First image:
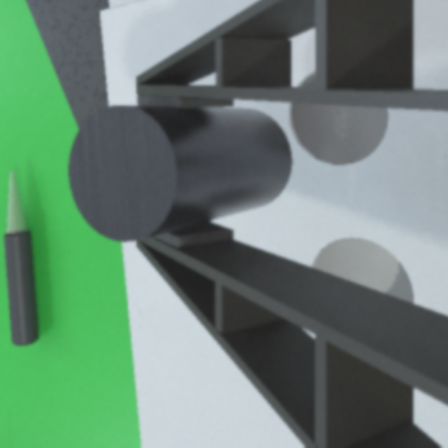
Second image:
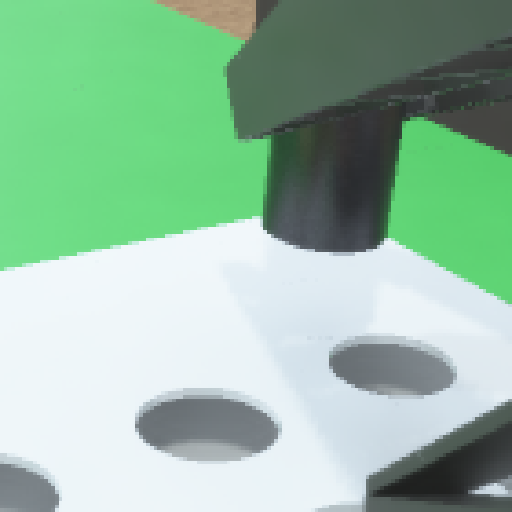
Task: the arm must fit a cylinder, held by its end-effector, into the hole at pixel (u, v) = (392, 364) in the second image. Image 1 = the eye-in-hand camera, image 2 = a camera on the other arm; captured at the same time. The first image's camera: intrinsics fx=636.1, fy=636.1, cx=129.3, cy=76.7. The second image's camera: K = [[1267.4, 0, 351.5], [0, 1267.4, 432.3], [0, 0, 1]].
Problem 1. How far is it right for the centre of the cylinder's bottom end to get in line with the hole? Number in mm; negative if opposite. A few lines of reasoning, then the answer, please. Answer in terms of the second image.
Tip at [324, 228], hole at [392, 364]
Gap along the axis ≈ 22.0 mm
Pushed straight in, it lands at [313, 342]
Its miss has a component of 81.3 px left
Scale that way ≈ 5.61 px/mm
Offset = 81.3 / 5.61 = 14.5 mm
Final answer: +14.5
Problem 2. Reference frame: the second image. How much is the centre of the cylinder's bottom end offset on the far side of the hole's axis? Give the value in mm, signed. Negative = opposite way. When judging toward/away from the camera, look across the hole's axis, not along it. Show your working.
The second image: tip at [324, 228], hole at [392, 364]
The first image: tip at [244, 158], hole at [336, 115]
Let g be the gap along the axis, d the offset away from the second image's camera, and s the offset to the right in the second image
s ≈ -14.5 mm
In the second image it looks 21.5 mm out along the axis: 0.88 g + 0.47 d + 0.02 s = 21.5
In the first image it looks 7.6 mm across the axis (down is positive): -0.66 d - 0.75 s = 7.6
Solving: g = 22.1 mm, d = 5.0 mm
Final answer: +5.0
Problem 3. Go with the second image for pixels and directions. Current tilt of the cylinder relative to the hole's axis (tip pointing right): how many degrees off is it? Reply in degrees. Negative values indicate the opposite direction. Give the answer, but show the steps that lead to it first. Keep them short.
Tip at [324, 228]
10 mm back along its center line: [331, 172]
If it were straight, that would be at [329, 172]
The difference has a component of 1.3 px right
At about 5.99 px/mm, that's 1.3 / 5.99 = 0.2 mm
Its tail end leans asin(0.2 / 10) = 1° that way, so its tip points left
Final answer: -1
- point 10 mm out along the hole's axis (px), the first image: [320, 116]
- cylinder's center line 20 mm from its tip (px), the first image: [196, 163]
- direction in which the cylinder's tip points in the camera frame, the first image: [0.59, 0.05, 0.80]
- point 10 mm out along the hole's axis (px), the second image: [399, 313]
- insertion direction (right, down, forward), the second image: [-0.10, 0.85, 0.52]
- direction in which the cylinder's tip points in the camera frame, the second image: [-0.12, 0.86, 0.50]
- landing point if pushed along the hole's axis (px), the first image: [285, 150]
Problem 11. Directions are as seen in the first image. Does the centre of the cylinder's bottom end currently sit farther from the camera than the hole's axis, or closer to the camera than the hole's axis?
farther
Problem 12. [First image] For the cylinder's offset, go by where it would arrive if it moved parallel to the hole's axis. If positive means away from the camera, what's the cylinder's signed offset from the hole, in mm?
+13.7 mm
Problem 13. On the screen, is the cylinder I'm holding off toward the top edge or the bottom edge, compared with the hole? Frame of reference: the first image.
bottom
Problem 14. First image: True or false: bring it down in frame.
False
